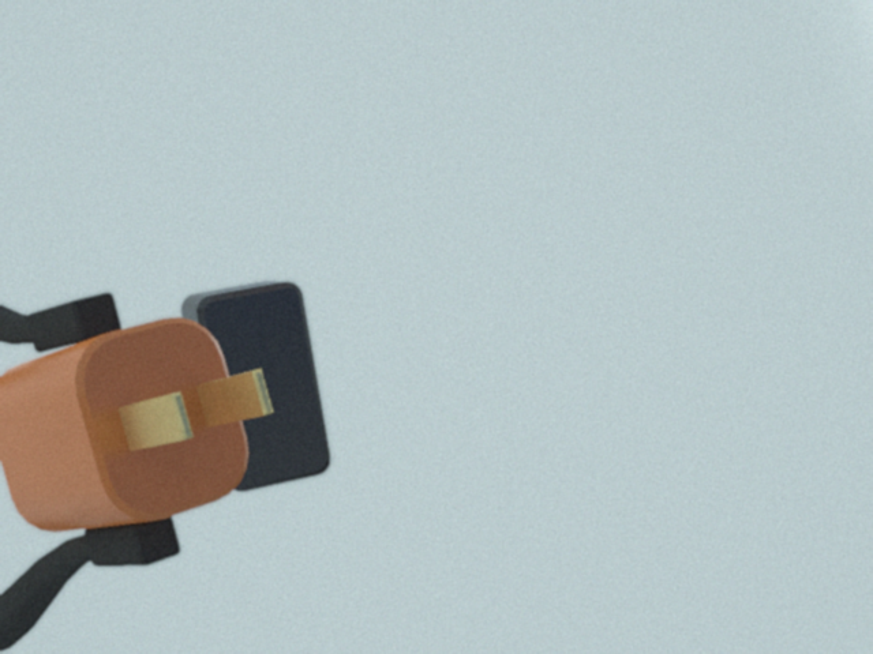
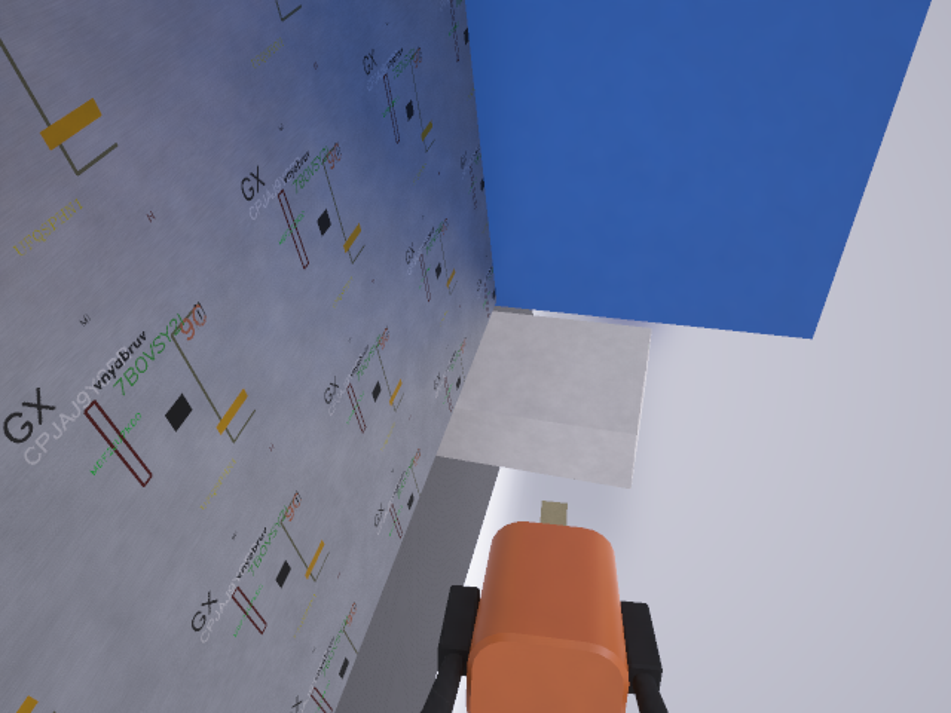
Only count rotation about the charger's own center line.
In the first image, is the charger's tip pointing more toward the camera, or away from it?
toward

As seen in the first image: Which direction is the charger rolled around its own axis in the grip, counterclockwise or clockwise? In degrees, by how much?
0°

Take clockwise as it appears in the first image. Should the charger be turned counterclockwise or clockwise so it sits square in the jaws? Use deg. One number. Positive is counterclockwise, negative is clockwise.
0
